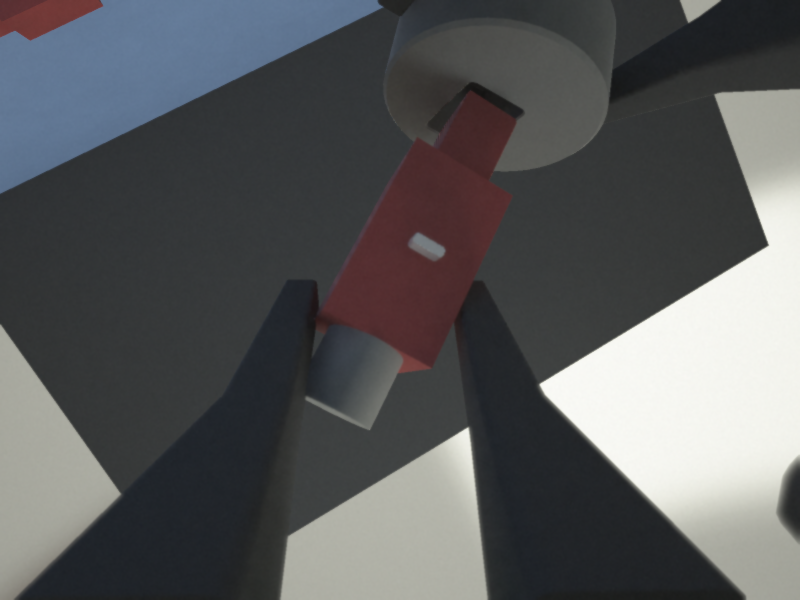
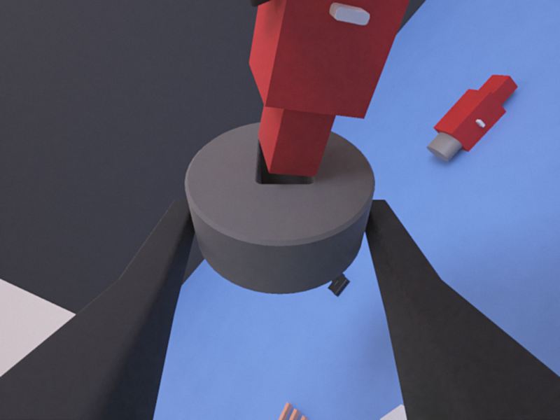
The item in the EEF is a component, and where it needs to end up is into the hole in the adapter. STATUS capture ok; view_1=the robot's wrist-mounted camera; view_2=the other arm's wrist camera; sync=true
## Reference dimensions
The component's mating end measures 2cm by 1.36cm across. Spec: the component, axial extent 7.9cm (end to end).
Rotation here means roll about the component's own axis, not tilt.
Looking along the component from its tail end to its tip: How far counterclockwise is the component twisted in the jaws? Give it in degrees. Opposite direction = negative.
-15
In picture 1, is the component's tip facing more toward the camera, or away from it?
Away
